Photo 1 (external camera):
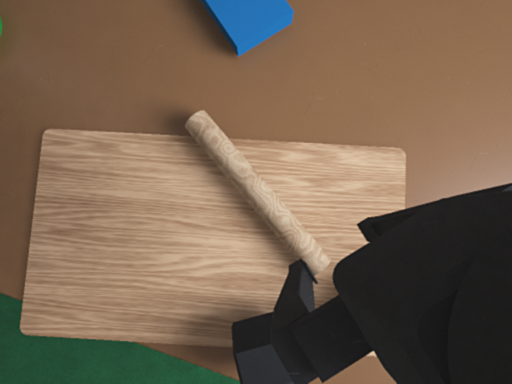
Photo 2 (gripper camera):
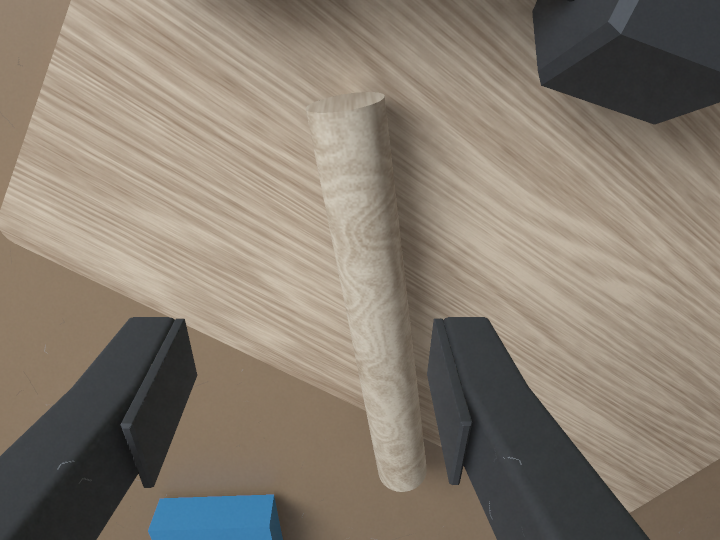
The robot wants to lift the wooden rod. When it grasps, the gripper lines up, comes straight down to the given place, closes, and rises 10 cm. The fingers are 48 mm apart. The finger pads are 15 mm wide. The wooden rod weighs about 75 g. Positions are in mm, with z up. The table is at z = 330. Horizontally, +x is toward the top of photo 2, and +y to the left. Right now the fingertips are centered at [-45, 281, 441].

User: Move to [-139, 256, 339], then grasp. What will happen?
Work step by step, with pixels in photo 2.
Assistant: Open fingertips: [337, 356] and [434, 356]
Their height above the table: 9 mm
Way in: clear.
The fingers overlap it by 19 mm from their tips.
Width at the pads: 30 mm
Once gripped, the pads press on it about 10° from head-on.
Weight: about 75 g
Center of mass: [380, 330], 20 mm horizontally from the middle of where it's gripped
The pads can hold that.
Answer: It's held firmly, and lifts cleanly.

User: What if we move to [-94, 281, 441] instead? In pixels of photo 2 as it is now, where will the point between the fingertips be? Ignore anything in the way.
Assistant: [322, 495]

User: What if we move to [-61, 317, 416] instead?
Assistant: [183, 334]

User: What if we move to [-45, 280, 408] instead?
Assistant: [323, 263]

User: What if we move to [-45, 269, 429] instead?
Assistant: [367, 311]

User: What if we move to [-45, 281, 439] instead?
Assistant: [312, 339]

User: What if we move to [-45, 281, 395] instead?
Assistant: [322, 241]

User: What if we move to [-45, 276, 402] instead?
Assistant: [339, 253]

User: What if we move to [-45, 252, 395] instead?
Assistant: [422, 239]
